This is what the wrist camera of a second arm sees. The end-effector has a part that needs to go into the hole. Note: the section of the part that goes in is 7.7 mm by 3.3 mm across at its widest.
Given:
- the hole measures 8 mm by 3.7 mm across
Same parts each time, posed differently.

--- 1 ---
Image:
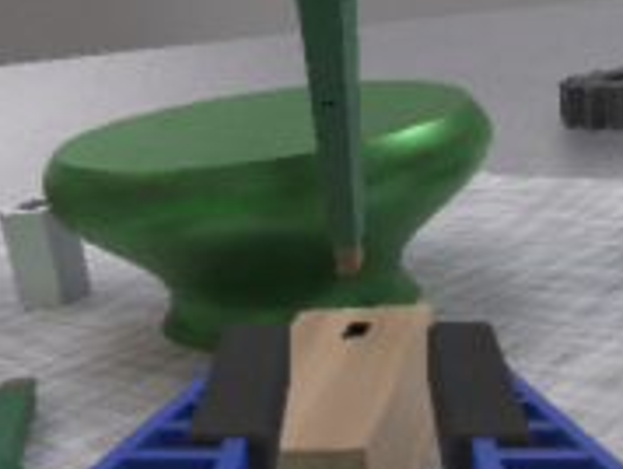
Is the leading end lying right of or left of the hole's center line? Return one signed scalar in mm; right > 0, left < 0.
+0.3
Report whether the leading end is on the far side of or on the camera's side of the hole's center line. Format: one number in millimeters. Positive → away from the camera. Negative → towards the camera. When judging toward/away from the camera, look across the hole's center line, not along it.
+4.6
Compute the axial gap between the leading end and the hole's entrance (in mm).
10.0 mm

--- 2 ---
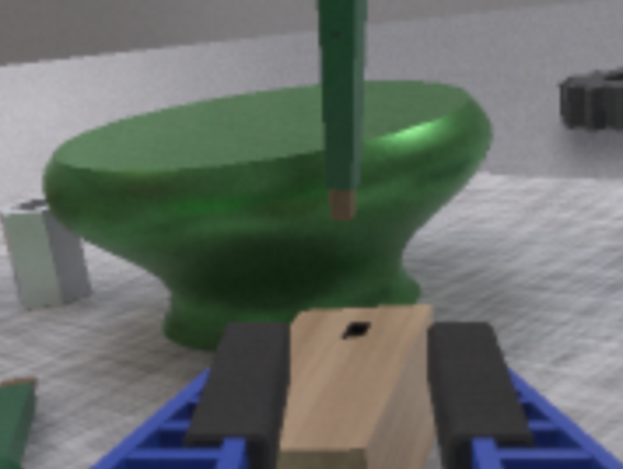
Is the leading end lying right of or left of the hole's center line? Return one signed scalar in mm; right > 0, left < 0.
+0.3
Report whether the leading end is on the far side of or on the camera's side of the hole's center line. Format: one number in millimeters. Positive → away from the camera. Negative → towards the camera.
+5.7
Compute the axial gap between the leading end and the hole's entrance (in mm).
18.7 mm

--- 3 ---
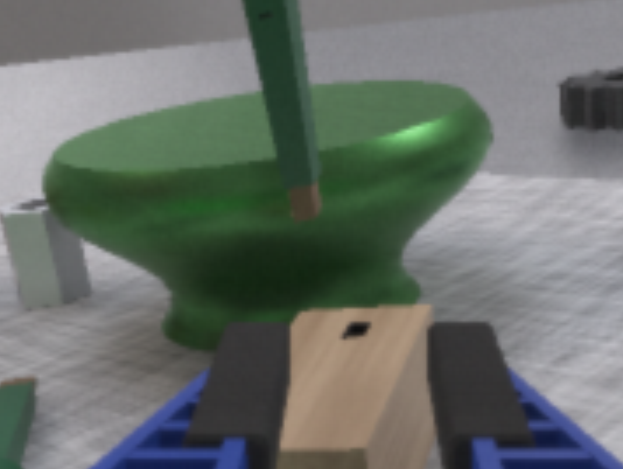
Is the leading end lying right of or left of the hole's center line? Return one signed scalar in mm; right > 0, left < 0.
-5.2
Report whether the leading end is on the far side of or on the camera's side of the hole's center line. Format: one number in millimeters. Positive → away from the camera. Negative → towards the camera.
-16.3
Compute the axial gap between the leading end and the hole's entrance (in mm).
25.3 mm

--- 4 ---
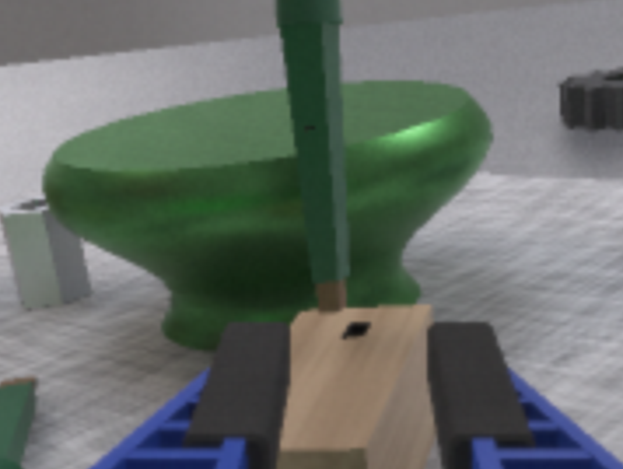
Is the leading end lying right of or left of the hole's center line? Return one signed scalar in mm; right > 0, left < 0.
-3.4
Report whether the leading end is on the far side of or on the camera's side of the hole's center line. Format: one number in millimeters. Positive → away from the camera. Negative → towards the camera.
-3.5
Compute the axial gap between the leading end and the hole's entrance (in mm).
5.4 mm
